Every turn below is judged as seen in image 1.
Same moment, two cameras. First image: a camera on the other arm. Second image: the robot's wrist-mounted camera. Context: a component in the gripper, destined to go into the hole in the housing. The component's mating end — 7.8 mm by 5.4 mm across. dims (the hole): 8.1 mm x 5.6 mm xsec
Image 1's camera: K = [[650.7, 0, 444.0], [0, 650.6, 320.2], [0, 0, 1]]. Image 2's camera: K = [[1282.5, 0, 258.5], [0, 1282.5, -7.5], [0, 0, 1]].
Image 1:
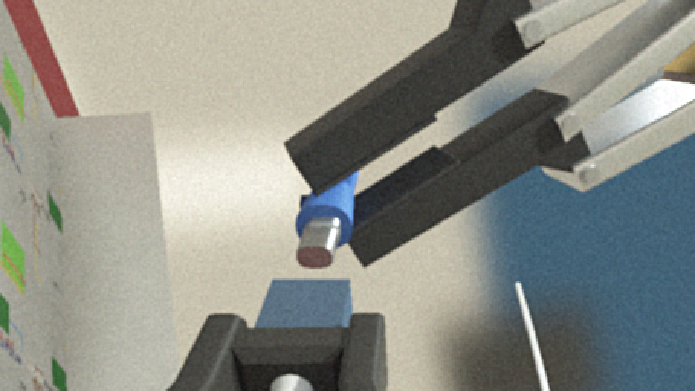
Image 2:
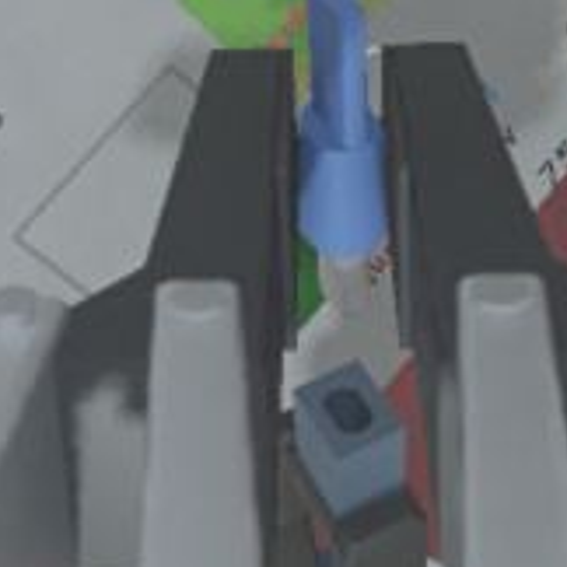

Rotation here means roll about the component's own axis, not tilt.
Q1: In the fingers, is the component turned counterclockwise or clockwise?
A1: Clockwise

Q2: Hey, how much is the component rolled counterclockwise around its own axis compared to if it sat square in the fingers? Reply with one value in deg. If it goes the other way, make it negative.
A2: -28
